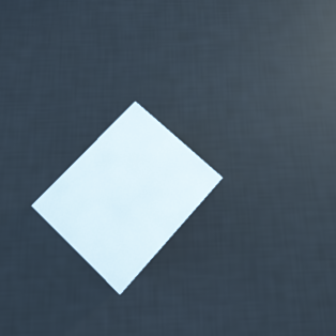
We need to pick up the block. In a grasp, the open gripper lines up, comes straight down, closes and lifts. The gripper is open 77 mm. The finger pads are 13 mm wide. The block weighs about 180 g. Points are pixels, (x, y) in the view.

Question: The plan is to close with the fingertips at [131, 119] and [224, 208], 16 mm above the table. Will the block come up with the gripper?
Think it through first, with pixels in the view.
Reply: Way in: clear.
The fingers overlap it by 35 mm from their tips.
Width at the pads: 57 mm
Once gripped, the pads press on it head-on.
Weight: about 180 g
Center of mass: [134, 196], 33 mm horizontally from the middle of where it's gripped
The pads can hold that.
Answer: Yes
